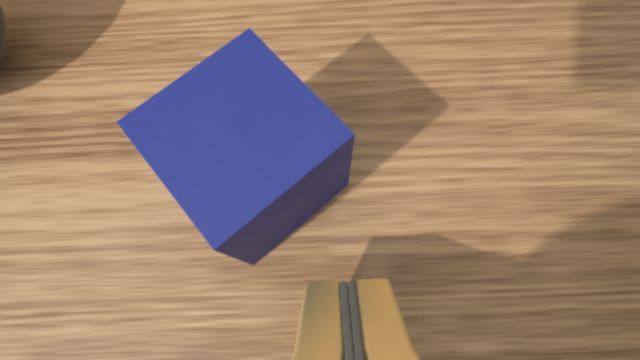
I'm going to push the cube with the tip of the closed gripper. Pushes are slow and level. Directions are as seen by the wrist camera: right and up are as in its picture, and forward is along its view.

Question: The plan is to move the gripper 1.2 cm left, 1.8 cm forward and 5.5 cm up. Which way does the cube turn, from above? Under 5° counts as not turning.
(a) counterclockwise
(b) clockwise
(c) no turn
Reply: a

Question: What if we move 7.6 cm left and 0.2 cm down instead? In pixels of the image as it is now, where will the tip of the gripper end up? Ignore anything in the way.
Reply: (89, 313)

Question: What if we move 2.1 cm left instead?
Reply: (277, 305)
